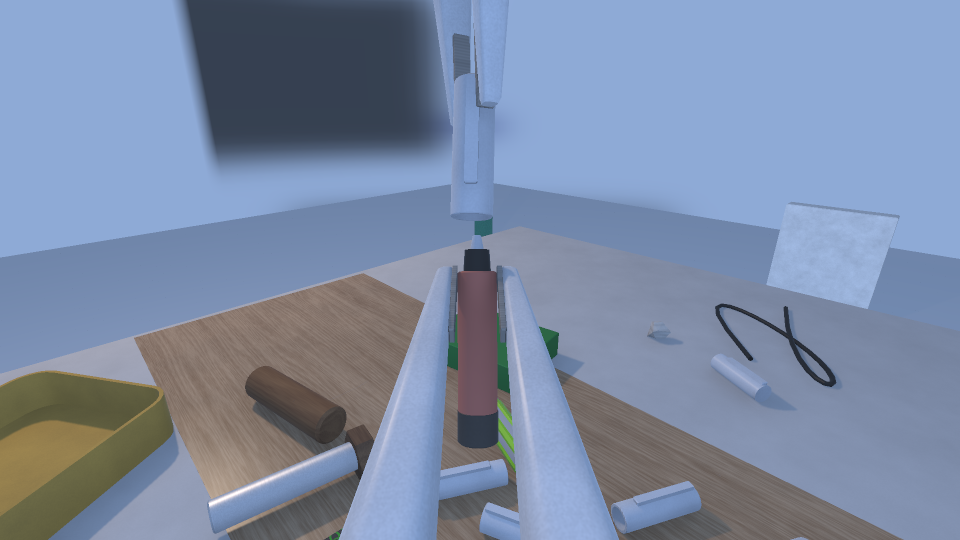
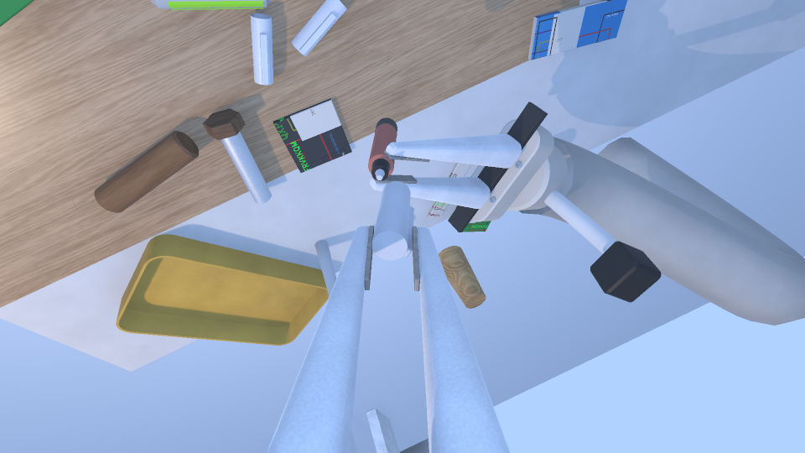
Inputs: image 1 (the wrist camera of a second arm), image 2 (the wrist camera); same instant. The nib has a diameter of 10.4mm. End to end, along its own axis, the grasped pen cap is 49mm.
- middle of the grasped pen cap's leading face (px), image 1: (471, 217)
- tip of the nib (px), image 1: (476, 235)
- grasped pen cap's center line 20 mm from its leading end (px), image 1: (473, 161)
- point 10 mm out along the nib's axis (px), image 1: (476, 209)
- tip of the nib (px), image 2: (379, 177)
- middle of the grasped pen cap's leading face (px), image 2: (396, 193)
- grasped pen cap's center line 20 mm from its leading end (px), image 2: (394, 212)
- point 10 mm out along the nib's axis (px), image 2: (378, 186)
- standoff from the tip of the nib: 5.3 mm
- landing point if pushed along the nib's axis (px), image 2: (396, 188)
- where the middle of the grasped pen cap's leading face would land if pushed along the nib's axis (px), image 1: (471, 231)
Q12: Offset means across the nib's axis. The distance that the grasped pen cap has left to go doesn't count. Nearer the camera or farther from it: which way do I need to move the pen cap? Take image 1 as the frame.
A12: Farther from it.
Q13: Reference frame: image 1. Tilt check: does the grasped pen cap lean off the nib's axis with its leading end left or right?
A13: left
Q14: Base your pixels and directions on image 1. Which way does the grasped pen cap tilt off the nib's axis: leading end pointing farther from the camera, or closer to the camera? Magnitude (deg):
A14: 3° closer
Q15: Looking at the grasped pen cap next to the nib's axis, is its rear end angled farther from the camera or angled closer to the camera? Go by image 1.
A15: farther
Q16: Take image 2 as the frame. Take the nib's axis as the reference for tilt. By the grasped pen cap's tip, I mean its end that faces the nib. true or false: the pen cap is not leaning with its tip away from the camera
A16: false
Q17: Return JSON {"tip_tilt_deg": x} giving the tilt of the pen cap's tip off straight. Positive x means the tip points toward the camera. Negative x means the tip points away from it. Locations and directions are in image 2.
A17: {"tip_tilt_deg": -2}
